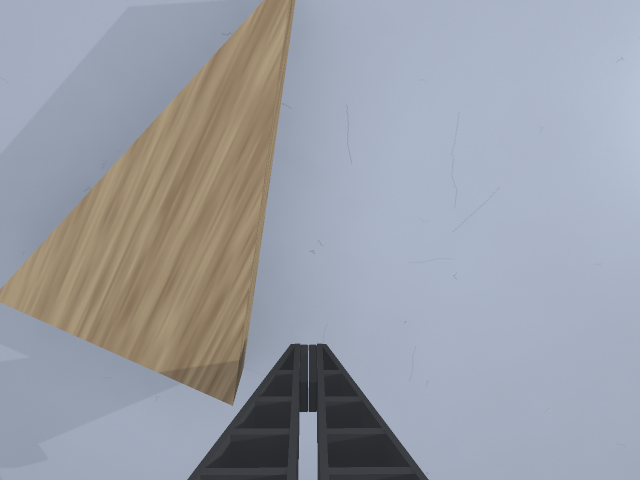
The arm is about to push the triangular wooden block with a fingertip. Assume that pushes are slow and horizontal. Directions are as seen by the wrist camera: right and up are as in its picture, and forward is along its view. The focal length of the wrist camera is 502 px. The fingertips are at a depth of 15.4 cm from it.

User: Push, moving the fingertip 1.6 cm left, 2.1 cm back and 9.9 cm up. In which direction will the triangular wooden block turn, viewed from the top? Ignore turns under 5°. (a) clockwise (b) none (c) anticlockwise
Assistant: c
